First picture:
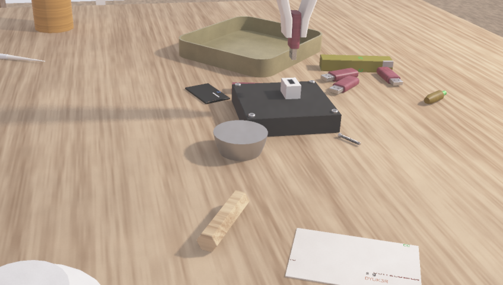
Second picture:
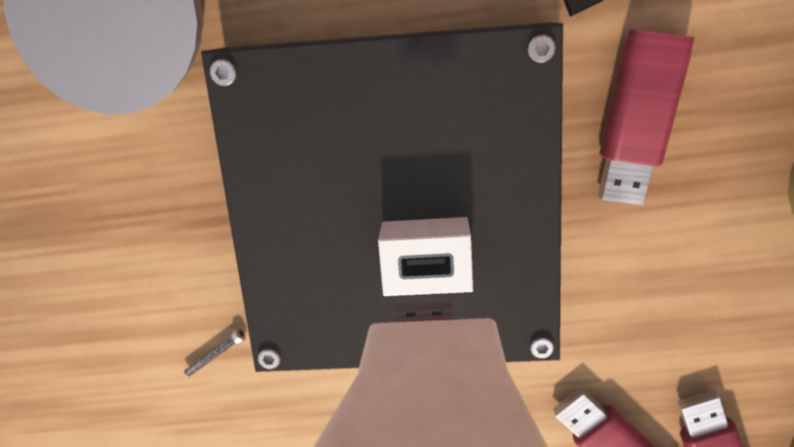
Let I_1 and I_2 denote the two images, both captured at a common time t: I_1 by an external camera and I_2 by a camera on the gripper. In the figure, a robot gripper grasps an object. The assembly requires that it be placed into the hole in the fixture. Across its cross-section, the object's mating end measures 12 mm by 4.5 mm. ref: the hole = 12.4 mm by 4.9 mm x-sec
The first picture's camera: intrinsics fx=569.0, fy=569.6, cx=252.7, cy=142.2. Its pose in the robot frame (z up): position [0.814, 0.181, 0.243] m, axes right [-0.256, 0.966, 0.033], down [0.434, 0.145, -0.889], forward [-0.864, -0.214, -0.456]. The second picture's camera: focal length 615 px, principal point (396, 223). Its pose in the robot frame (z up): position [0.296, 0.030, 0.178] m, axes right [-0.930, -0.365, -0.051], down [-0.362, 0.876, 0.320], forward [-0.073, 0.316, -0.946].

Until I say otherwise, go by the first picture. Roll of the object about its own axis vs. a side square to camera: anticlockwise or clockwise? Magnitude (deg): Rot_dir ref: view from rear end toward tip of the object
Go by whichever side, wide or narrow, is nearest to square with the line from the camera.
Hard to tell from this view: probably between 6° clockwise and 33° anticlockwise. I'd look again from closer, or from another side.
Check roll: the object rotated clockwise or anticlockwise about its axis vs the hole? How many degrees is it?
0°
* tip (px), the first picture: (292, 58)
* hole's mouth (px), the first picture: (291, 81)
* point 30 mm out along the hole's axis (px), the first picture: (293, 53)
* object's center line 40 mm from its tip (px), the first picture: (295, 18)
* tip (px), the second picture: (424, 311)
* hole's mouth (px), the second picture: (426, 266)
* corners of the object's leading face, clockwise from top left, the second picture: (395, 303), (452, 300), (453, 319), (397, 322)
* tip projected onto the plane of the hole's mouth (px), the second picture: (425, 265)
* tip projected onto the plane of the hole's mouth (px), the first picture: (291, 81)
